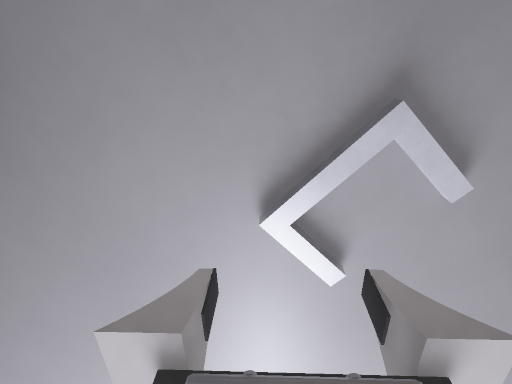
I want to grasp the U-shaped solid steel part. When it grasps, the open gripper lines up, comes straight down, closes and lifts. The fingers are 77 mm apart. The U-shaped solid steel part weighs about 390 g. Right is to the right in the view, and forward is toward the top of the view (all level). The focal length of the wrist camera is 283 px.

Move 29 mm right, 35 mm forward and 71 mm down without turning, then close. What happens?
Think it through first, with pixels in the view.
Open fingertips: (272, 173) and (382, 172)
Their height above the table: 4 mm
Way in: clear.
The fingers overlap it by 8 mm from their tips.
Width at the pads: 41 mm
Once gripped, the pads press on it head-on.
Weight: about 390 g
Center of mass: (348, 193), 21 mm horizontally from the middle of where it's gripped
The pads can hold that.
Answer: It's held firmly, and lifts cleanly.

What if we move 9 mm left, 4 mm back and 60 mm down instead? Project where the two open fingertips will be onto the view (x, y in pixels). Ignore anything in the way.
(219, 227) and (324, 228)

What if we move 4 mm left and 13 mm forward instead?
(207, 260) and (358, 261)

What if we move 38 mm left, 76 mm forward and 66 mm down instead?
(170, 115) and (290, 113)

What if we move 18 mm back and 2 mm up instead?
(218, 307) and (358, 309)

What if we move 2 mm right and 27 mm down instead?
(228, 250) and (353, 251)

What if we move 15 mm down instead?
(221, 262) and (355, 263)

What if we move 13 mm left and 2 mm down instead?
(194, 276) and (336, 278)

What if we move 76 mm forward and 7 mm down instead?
(210, 138) and (385, 135)
